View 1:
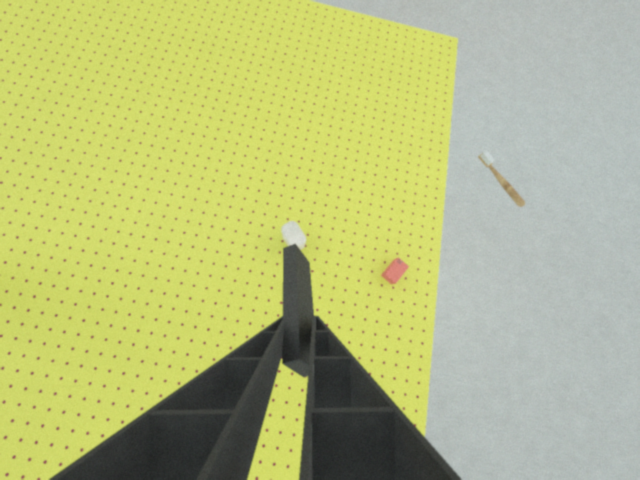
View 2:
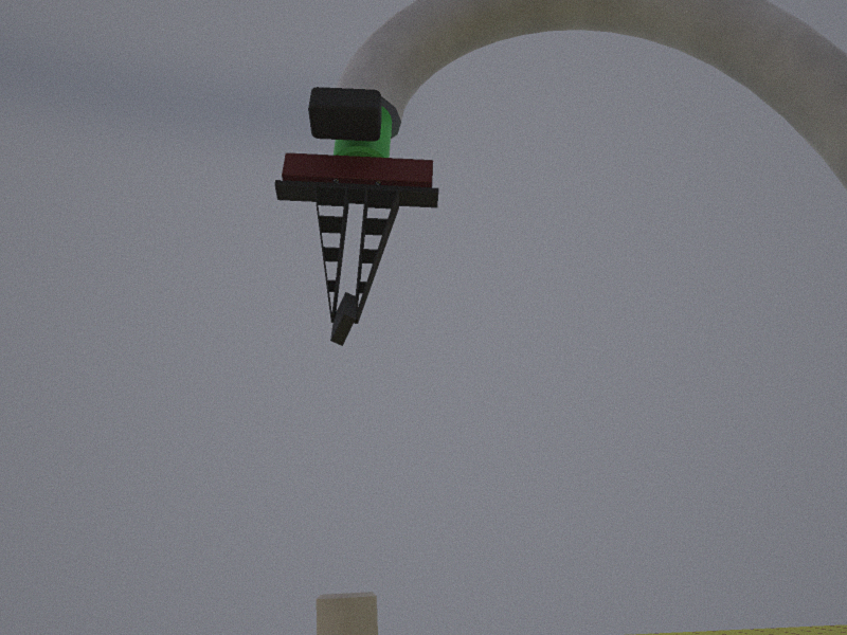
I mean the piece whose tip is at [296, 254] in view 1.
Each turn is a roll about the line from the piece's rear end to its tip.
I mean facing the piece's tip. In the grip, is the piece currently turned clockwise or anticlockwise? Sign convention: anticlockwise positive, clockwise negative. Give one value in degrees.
-23

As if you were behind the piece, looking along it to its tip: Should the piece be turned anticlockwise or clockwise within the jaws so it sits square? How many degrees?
23° clockwise

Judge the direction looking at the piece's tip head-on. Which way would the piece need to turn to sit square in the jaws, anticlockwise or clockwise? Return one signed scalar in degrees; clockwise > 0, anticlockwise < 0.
-23

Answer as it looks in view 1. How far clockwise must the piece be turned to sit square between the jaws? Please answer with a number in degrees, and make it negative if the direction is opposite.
23
